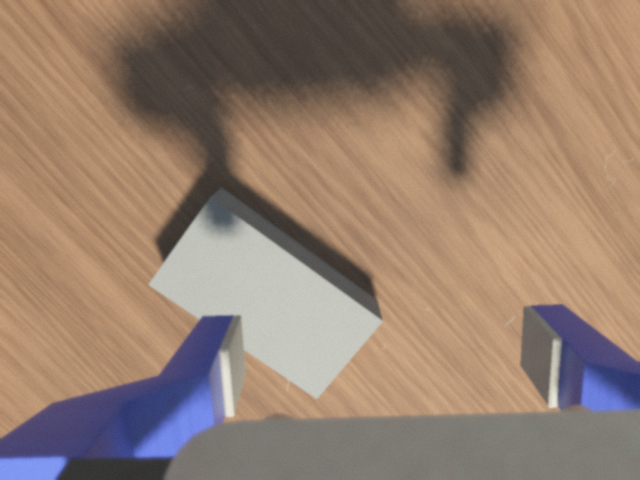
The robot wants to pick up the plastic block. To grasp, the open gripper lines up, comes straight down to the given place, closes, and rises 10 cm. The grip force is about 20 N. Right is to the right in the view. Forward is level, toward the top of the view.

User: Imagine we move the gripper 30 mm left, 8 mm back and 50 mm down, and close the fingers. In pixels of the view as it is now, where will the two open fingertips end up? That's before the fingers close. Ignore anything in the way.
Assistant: (172, 296) and (368, 289)

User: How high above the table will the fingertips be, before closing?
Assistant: 8 mm

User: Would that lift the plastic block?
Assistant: No

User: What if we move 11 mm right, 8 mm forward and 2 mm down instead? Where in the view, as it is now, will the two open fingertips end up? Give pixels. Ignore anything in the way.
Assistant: (291, 307) and (569, 298)

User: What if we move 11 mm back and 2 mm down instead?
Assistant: (246, 384) and (513, 376)
